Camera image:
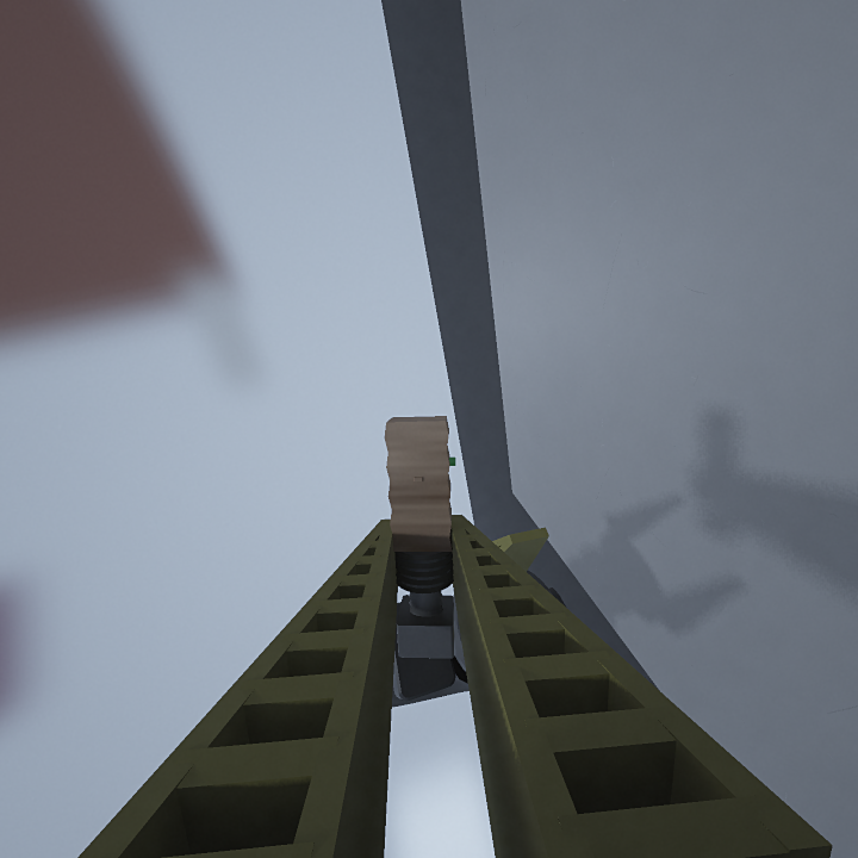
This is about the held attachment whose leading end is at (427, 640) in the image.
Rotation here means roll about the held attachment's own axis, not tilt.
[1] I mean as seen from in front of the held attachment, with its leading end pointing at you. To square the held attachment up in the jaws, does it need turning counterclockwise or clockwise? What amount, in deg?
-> clockwise, 7 degrees
